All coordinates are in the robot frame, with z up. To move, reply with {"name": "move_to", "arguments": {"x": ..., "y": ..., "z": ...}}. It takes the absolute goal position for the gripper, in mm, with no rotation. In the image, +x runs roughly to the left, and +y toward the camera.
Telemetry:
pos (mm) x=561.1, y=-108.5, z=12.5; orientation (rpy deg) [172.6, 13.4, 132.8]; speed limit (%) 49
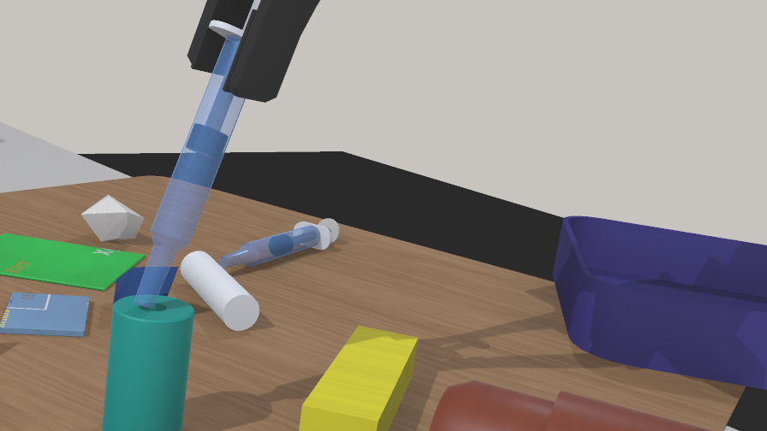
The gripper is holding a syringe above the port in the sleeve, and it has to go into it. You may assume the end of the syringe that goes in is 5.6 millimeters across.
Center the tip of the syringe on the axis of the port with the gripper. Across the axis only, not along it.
{"name": "move_to", "arguments": {"x": 558.9, "y": -110.8, "z": 12.5}}
